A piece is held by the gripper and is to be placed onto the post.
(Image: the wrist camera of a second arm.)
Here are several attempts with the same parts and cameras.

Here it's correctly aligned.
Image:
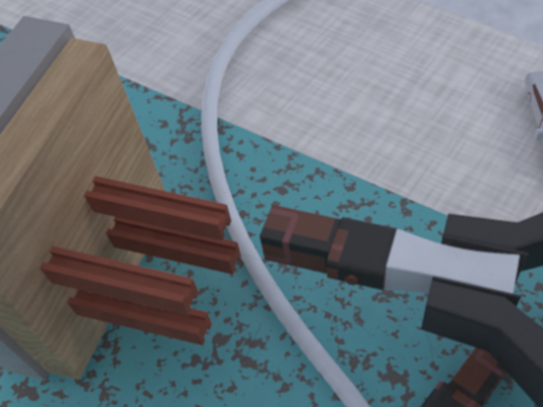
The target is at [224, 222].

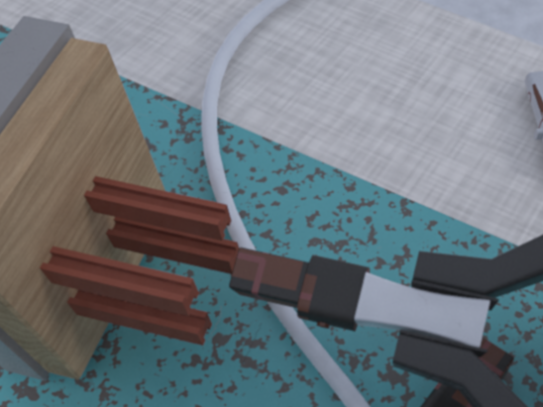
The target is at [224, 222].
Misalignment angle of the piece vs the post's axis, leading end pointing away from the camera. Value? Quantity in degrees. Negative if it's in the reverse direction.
0.0
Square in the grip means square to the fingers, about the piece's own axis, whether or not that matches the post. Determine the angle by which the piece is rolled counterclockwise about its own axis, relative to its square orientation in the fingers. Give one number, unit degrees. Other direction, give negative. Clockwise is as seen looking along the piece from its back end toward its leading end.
0.0
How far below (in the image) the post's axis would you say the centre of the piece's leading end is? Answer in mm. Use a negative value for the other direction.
12
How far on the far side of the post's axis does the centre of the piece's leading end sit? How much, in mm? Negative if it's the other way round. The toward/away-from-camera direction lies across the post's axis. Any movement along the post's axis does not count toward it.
-2
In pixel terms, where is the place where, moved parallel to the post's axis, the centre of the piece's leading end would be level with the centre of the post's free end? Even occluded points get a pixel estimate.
[213, 265]
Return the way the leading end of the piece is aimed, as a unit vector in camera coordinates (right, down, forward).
[-0.97, -0.23, 0.11]

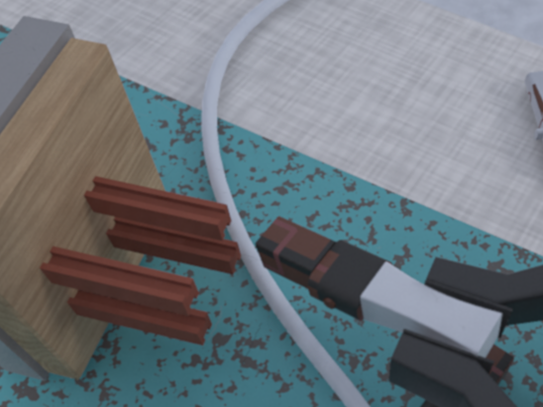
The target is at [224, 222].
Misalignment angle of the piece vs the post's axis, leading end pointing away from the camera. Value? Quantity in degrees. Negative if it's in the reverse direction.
15.5
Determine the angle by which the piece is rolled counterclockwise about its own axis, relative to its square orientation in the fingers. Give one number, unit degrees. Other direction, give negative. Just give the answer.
-0.1
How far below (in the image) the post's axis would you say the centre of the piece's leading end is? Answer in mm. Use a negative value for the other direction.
2
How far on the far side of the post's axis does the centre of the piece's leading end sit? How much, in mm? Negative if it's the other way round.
4
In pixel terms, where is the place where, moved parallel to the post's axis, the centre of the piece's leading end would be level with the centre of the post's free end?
[227, 232]
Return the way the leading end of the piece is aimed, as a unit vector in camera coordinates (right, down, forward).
[-0.84, -0.42, 0.34]

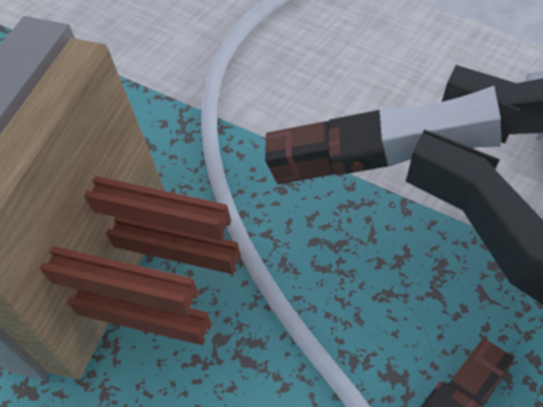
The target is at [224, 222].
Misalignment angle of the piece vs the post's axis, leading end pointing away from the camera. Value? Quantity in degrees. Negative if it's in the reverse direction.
0.3
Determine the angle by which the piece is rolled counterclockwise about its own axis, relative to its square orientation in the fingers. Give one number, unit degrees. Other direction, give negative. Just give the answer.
4.3
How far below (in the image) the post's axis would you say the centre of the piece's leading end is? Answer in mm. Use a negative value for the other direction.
-20
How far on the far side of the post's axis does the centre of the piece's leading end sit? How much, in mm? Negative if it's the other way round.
19
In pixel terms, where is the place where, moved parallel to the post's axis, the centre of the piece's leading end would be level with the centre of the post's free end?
[259, 156]
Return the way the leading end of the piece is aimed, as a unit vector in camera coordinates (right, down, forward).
[-0.98, 0.13, 0.17]

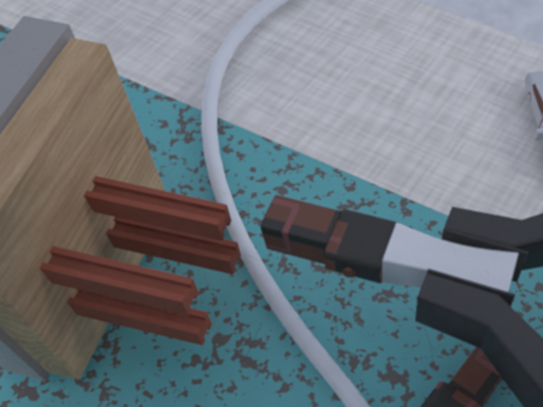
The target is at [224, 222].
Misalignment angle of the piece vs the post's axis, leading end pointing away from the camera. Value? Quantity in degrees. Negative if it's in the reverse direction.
3.6
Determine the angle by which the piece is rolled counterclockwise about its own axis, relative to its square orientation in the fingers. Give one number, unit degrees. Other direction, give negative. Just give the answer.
0.0
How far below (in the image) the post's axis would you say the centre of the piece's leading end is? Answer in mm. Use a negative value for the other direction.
-3
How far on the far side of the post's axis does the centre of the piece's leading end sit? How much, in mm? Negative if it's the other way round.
2
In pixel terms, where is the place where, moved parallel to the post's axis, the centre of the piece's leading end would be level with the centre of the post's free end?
[229, 213]
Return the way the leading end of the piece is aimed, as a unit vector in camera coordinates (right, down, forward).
[-0.95, -0.27, 0.17]

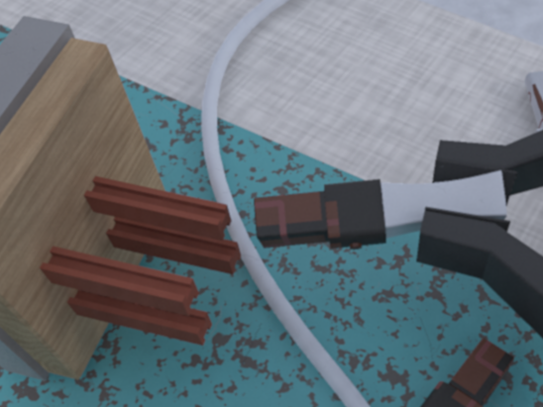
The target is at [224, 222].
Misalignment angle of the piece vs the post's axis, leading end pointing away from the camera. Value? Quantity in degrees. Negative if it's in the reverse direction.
-8.5
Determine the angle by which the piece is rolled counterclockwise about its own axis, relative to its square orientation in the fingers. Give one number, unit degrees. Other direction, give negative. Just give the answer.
21.5
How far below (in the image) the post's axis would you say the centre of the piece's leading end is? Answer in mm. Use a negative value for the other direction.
-2
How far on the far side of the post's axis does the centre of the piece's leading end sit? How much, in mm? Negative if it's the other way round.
1
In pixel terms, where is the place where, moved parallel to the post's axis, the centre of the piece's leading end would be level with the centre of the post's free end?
[227, 216]
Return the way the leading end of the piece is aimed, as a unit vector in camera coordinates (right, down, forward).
[-1.00, 0.10, 0.00]

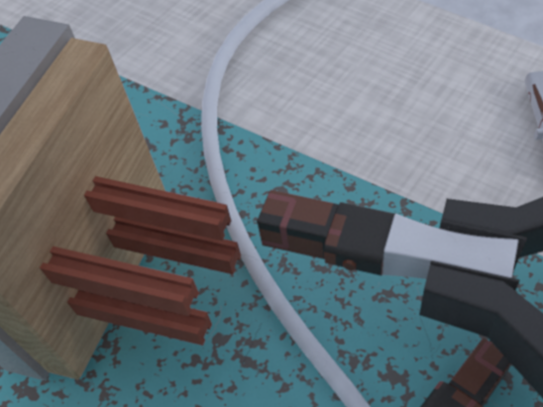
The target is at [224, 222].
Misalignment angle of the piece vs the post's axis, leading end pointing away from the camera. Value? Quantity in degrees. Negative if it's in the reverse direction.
0.0
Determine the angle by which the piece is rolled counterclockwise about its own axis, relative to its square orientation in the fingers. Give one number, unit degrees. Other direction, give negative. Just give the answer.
0.0
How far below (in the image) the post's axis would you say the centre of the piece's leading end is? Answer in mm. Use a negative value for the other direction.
-4
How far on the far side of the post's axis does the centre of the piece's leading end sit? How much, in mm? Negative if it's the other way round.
-1
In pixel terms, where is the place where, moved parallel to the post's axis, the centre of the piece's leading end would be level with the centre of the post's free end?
[226, 209]
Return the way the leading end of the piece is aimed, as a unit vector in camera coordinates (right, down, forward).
[-0.97, -0.23, 0.11]

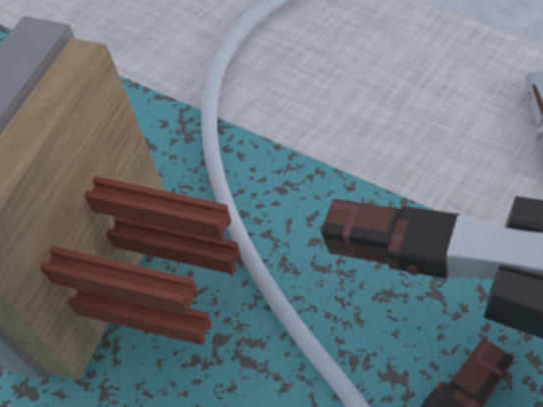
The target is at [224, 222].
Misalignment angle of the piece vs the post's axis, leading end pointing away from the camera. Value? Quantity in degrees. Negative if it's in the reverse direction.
9.6
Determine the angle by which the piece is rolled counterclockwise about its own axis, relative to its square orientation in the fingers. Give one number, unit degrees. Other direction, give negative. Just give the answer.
0.0
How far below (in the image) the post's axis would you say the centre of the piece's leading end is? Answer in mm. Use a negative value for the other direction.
-5
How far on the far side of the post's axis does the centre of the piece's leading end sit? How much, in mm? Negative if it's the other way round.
4
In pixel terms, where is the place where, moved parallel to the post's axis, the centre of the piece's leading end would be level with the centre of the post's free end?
[233, 205]
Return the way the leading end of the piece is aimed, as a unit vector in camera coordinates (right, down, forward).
[-0.94, -0.20, 0.28]
